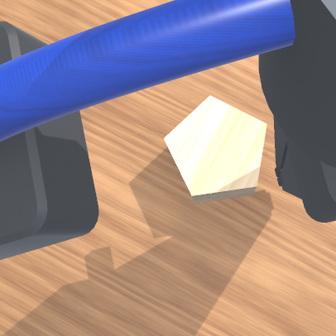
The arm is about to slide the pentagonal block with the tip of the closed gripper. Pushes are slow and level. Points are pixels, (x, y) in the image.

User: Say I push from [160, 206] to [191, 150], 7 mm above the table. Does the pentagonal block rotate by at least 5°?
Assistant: Yes
